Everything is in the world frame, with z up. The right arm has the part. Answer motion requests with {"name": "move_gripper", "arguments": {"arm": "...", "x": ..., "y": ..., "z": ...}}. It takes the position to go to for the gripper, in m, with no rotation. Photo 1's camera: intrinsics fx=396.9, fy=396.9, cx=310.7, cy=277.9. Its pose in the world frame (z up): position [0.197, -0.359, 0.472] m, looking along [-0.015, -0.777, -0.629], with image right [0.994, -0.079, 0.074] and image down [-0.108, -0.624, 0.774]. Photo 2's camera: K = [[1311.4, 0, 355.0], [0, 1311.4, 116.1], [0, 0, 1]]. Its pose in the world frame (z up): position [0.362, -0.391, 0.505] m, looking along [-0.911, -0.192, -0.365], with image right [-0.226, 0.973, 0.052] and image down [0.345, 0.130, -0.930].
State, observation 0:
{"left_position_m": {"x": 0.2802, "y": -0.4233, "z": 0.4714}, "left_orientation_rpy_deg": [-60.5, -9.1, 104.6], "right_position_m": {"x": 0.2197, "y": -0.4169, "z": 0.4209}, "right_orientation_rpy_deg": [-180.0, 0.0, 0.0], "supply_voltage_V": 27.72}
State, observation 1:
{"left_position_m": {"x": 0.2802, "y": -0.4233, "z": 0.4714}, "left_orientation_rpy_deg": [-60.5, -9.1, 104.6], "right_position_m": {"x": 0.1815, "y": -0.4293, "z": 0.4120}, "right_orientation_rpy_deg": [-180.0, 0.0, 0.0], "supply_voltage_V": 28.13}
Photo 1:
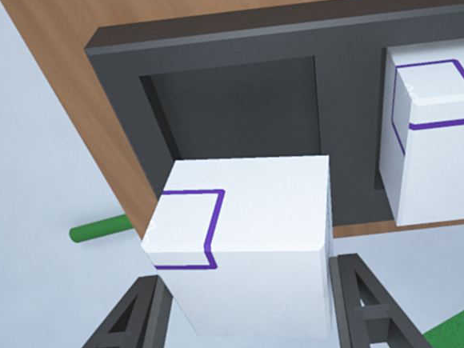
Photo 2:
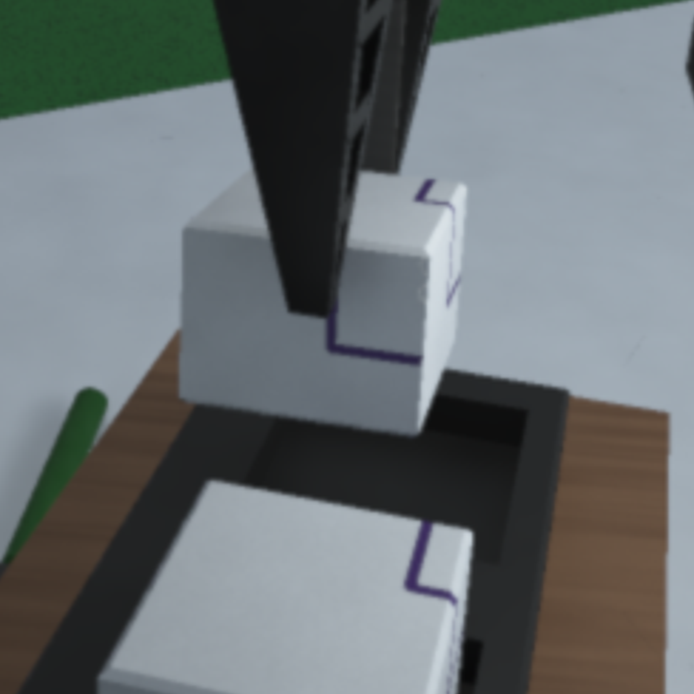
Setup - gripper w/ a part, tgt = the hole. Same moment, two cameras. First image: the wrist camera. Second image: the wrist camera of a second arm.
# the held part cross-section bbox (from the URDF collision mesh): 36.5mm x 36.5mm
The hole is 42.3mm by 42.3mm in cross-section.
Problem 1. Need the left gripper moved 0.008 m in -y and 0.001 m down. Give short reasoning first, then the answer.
Now at {"x": 0.2802, "y": -0.4233, "z": 0.4714}
Move by {"x": 0.0000, "y": -0.0080, "z": -0.0010}
x: 0.2802 + 0.0000 = 0.2802
y: -0.4233 - 0.0080 = -0.4313
z: 0.4714 - 0.0010 = 0.4704
Answer: {"name": "move_gripper", "arguments": {"arm": "left", "x": 0.2802, "y": -0.4313, "z": 0.4704}}

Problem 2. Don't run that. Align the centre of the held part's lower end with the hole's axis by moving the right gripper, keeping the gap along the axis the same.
{"name": "move_gripper", "arguments": {"arm": "right", "x": 0.1778, "y": -0.4186, "z": 0.4120}}

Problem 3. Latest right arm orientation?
[-180.0, 0.0, 0.0]
